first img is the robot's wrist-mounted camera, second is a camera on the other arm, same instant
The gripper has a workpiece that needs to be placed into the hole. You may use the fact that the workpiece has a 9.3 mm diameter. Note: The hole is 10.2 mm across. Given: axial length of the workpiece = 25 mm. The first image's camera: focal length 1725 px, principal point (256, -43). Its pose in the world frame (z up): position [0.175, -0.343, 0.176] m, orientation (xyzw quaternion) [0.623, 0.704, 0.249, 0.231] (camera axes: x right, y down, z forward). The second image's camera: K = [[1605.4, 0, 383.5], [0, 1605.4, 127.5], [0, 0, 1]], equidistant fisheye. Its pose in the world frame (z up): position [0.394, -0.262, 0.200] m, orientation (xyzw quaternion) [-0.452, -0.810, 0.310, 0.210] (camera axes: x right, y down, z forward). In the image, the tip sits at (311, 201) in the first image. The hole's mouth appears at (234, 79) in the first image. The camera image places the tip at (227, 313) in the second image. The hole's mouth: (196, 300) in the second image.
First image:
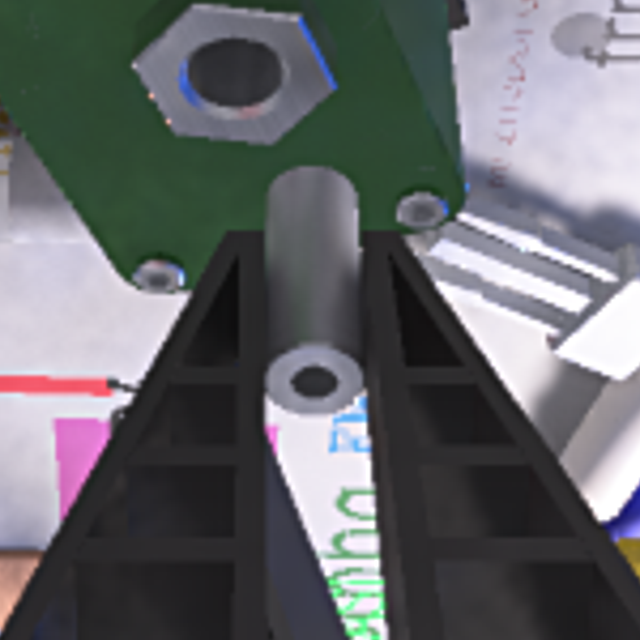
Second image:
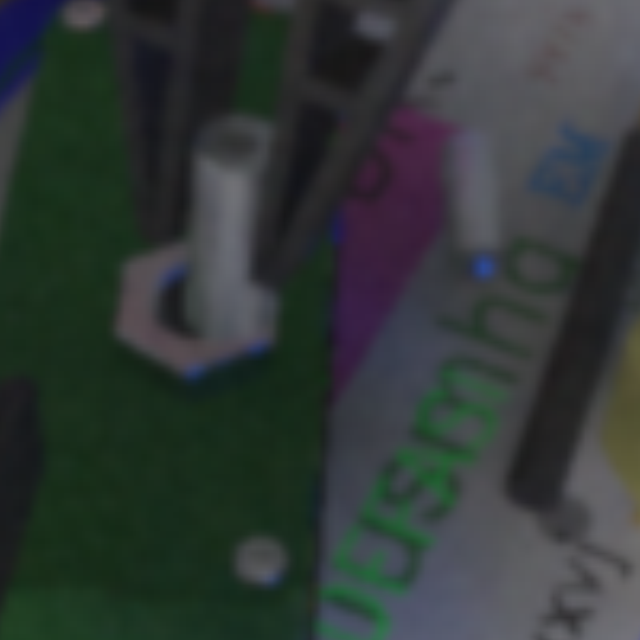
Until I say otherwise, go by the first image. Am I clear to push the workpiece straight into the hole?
Not yet. Tilt the workpiece's back end 7.7 degrees away from the camera, pivoting on its tip. Move the workpiece 8 mm left and 7 mm toward the camera. Then guide it straight in.
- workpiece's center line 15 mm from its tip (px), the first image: (313, 304)
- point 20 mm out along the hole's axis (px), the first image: (229, 224)
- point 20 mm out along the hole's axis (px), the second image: (191, 190)
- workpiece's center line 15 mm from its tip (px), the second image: (234, 215)
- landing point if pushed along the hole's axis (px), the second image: (229, 367)
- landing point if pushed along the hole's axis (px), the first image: (310, 128)
